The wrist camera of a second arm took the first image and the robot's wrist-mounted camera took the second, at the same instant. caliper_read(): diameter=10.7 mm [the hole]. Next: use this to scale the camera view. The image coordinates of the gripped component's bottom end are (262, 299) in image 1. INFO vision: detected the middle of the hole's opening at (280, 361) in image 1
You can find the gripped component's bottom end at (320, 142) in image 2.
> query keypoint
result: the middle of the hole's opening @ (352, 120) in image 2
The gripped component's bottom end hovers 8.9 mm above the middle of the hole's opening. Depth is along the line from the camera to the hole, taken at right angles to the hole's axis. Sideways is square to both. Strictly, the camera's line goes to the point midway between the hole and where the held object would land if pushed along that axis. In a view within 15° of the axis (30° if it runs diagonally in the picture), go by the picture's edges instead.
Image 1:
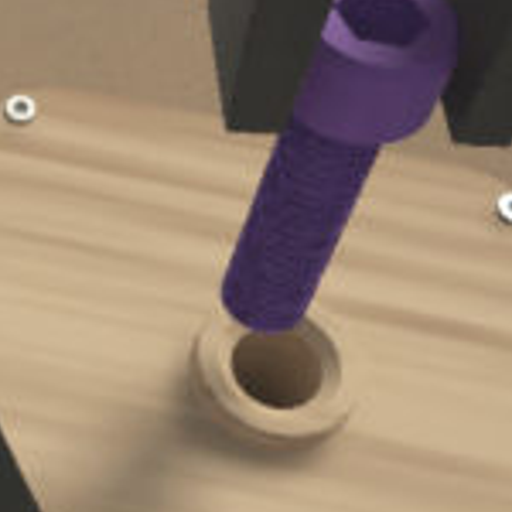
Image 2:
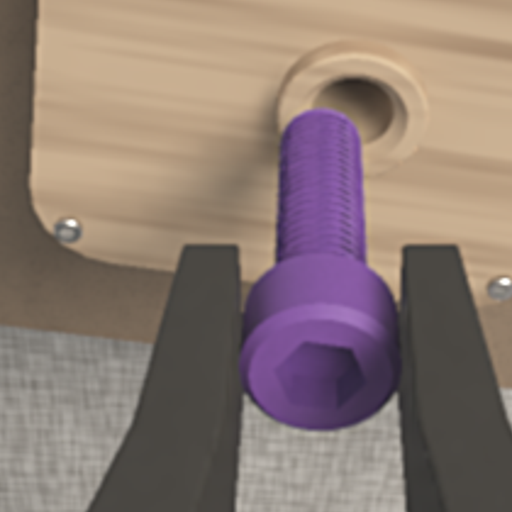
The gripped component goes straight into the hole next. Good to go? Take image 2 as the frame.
No. Swing the gripped component's rear end 7 degrees further from the camera, pivoting on its leading end. Shift the gripped component 4.0 mm to the right and 3.1 mm further from the camera. Then guide it straight in.
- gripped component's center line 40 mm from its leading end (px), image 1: (366, 50)
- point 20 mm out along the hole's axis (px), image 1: (330, 276)
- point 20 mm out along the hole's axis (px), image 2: (355, 221)
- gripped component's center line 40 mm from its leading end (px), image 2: (320, 345)
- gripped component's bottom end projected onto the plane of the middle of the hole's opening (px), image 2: (320, 100)
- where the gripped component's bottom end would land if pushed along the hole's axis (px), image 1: (242, 335)
